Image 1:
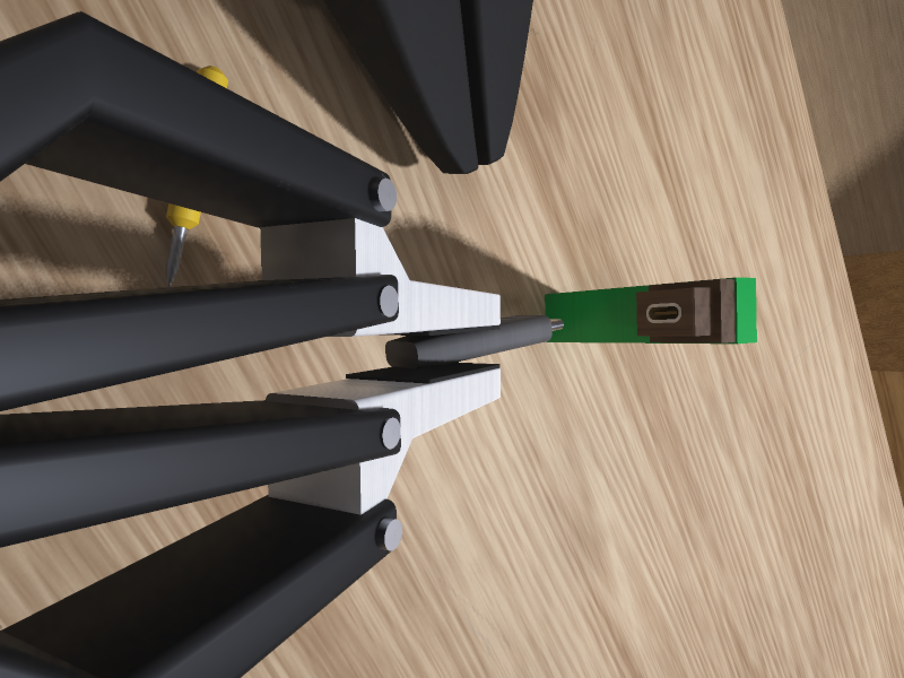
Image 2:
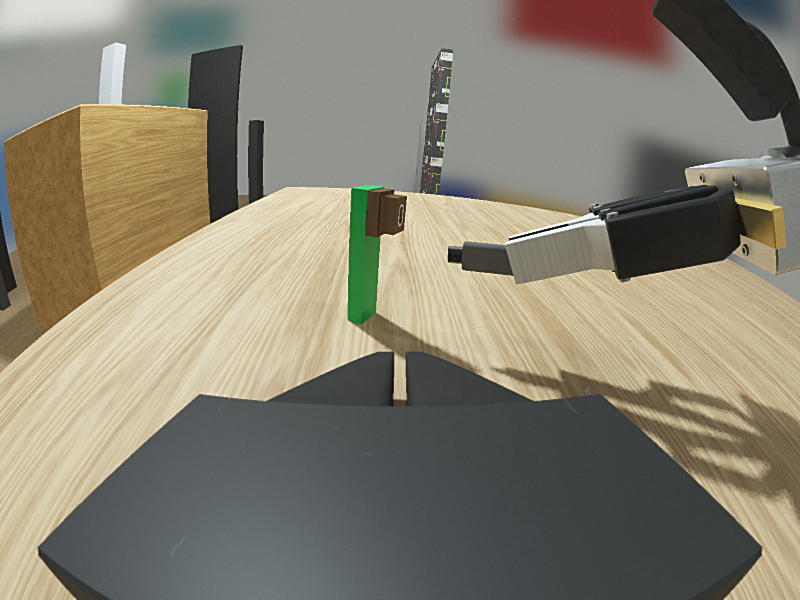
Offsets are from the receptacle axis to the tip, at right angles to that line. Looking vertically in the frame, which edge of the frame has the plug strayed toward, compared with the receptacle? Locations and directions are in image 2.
The bottom edge
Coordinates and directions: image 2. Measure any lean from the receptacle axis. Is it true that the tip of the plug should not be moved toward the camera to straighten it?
Yes
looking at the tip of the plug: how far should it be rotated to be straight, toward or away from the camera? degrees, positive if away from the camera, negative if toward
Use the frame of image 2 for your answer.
+5°
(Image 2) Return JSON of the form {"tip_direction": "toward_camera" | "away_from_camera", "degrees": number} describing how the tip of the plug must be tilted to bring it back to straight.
{"tip_direction": "away_from_camera", "degrees": 5}
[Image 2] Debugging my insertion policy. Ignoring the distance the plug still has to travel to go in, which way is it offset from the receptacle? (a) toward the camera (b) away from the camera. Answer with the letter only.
b
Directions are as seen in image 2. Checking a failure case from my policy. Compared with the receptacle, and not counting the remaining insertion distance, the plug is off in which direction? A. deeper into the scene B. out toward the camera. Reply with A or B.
A
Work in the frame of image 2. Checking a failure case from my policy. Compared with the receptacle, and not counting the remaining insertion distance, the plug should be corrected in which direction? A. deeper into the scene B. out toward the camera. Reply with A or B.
B
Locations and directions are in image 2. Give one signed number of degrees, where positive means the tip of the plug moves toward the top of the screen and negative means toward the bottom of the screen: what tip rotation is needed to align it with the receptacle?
7
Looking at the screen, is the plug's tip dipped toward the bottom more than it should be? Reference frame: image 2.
Yes
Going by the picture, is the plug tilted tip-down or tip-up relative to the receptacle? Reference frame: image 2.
tip-down
